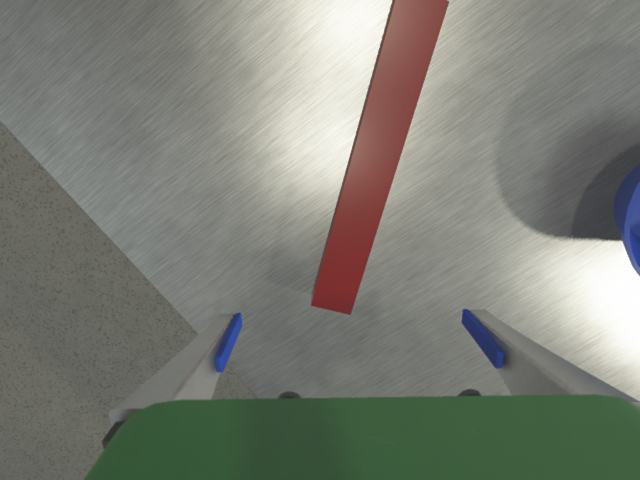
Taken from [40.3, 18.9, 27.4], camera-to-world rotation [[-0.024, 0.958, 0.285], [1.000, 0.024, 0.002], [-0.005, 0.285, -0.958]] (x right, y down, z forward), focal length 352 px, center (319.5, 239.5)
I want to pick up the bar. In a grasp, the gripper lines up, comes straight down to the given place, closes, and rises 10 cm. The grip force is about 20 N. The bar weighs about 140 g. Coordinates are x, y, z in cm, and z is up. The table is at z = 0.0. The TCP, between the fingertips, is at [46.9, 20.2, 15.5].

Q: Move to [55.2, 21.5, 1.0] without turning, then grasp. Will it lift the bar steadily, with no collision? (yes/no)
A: no

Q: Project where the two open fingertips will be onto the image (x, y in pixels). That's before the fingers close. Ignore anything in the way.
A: [298, 321] and [397, 320]

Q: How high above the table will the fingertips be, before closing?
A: 1.0 cm
